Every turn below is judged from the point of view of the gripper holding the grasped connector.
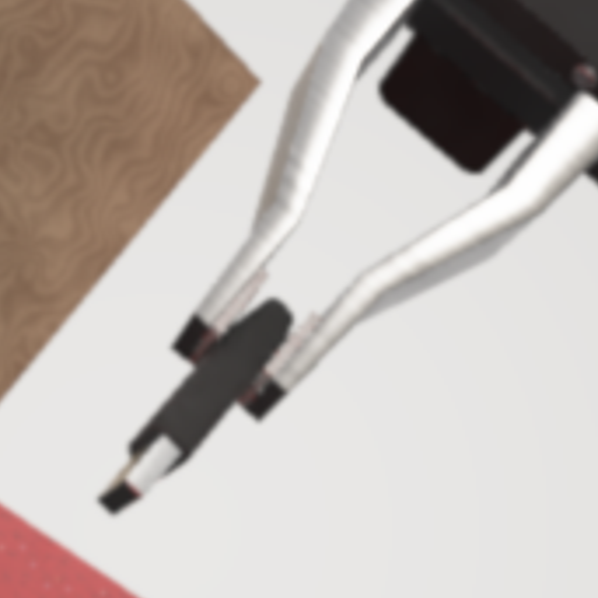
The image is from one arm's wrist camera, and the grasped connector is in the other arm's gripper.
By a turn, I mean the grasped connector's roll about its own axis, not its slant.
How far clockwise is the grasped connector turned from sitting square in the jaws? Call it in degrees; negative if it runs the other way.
-9
